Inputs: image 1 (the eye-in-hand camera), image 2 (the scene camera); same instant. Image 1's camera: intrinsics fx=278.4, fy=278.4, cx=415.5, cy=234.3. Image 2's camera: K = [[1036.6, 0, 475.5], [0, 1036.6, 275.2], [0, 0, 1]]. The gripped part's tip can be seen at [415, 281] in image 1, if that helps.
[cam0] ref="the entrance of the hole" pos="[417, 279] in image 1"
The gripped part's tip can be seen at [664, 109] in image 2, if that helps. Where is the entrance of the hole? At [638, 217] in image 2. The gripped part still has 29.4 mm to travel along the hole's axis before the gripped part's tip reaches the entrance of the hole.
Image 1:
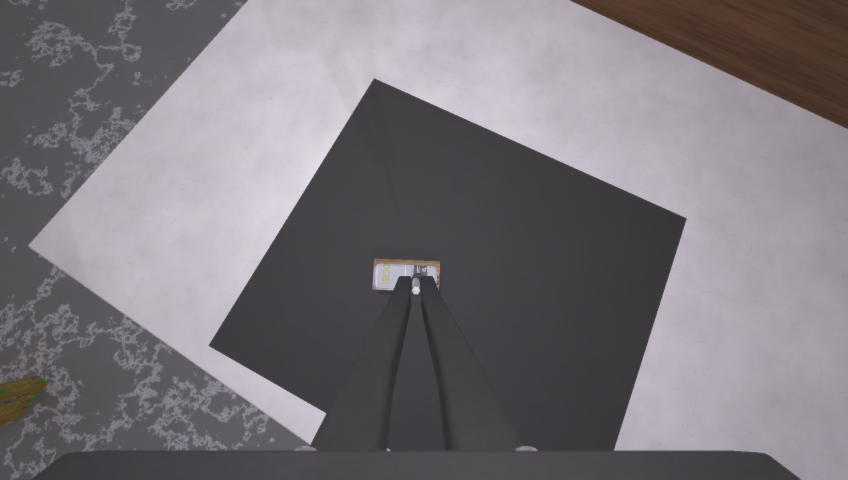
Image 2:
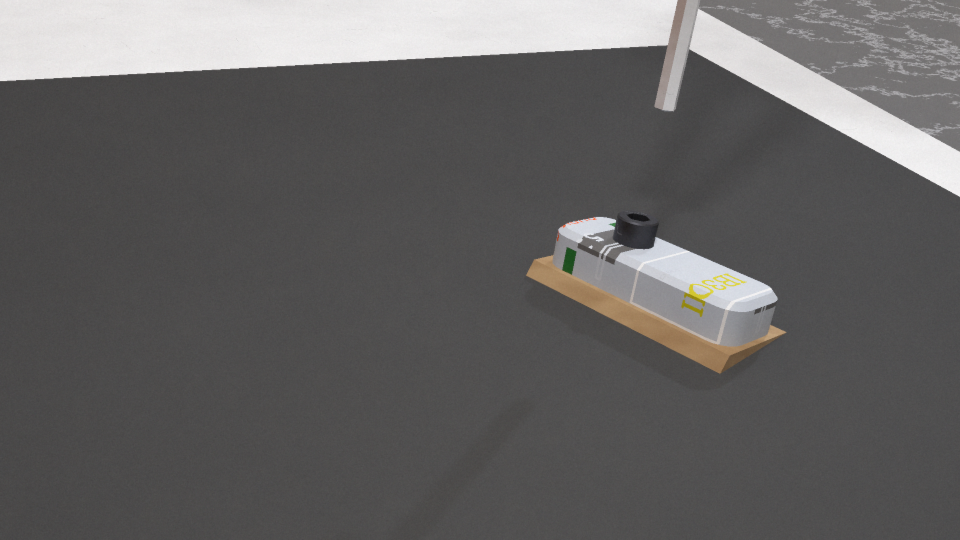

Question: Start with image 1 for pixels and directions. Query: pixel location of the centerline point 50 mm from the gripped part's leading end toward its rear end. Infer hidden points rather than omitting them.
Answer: [415, 289]

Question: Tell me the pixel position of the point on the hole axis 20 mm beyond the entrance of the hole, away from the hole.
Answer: [418, 282]

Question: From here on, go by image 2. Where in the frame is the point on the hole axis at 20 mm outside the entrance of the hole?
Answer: [654, 143]

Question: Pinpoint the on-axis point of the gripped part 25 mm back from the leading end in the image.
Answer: [687, 7]

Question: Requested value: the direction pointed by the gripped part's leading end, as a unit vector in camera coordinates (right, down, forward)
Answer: [-0.15, 0.91, 0.38]

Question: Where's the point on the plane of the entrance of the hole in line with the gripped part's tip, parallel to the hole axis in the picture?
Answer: [639, 220]

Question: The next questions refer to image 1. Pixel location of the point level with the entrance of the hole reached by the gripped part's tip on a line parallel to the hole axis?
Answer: [415, 277]

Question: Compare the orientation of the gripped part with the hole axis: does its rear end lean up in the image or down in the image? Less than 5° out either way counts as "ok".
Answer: ok

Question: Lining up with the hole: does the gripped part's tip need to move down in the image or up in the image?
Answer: down

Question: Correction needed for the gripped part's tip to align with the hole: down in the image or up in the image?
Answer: down

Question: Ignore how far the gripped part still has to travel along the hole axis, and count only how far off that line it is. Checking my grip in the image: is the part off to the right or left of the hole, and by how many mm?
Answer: Left, 1.7 mm

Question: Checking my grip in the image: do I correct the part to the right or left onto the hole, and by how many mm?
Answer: Right, 1.7 mm

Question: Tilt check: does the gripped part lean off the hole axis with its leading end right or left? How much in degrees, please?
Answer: right, 0.1°

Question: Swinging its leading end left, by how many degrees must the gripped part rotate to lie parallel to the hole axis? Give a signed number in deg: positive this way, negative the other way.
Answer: 0.1

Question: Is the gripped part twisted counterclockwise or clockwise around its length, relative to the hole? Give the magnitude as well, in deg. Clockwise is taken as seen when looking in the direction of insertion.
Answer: counterclockwise, 23.3°

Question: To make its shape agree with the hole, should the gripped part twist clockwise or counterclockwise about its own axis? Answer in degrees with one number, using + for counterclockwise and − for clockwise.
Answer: -23.3
